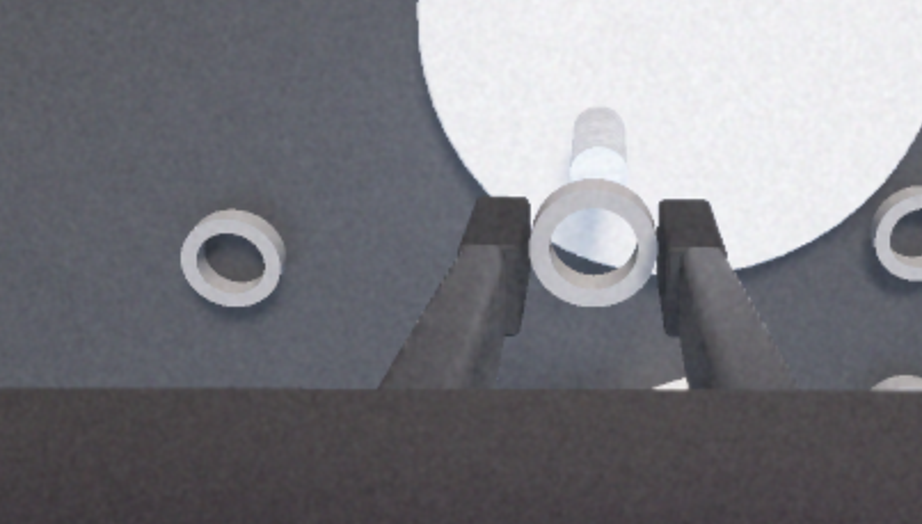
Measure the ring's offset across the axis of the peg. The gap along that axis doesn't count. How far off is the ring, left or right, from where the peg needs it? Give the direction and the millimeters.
1 mm left
